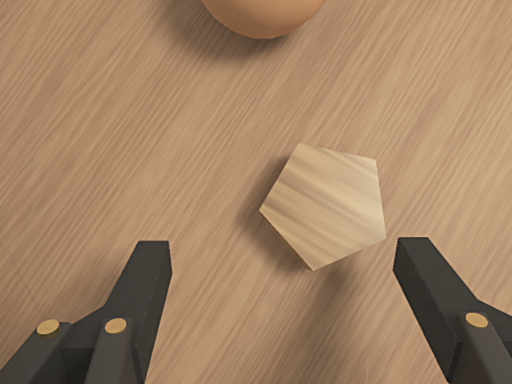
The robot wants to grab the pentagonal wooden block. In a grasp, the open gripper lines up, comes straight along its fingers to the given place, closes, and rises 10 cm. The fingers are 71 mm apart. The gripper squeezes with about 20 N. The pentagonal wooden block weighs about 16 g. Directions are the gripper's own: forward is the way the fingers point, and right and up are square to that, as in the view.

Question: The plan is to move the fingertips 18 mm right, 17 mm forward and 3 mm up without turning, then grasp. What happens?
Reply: It slips out of the fingers as they lift.

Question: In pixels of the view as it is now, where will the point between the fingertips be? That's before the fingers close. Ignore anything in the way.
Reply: (329, 219)

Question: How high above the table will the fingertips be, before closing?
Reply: 21 mm

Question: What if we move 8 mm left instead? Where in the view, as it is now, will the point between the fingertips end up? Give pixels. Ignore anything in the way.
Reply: (258, 256)

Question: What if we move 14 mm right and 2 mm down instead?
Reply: (325, 260)

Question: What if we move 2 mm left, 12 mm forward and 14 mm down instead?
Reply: (274, 269)

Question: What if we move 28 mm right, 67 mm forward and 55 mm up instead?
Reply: (343, 43)
